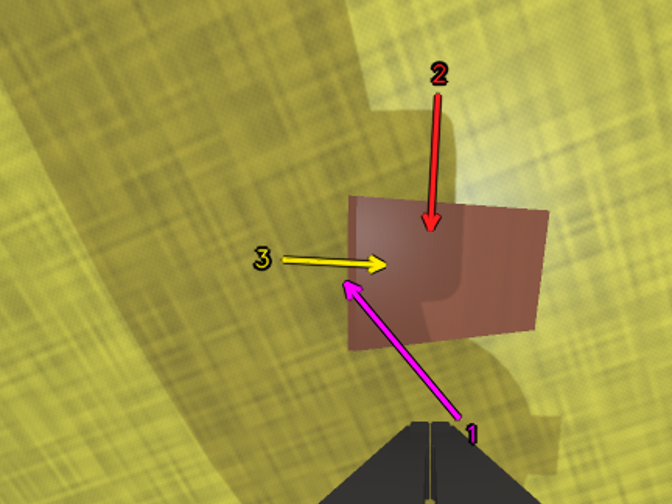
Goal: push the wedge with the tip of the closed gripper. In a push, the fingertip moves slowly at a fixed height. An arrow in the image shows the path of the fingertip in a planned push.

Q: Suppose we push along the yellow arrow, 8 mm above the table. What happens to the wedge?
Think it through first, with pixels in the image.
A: The push goes from [284, 259] to [383, 265].
In the image, it goes mostly right.
The center of mass is at [429, 270].
The push's line passes through the center of mass.
Pushing right, through the center of mass, slides it with almost no turn.
Answer: It slides along with almost no turn.
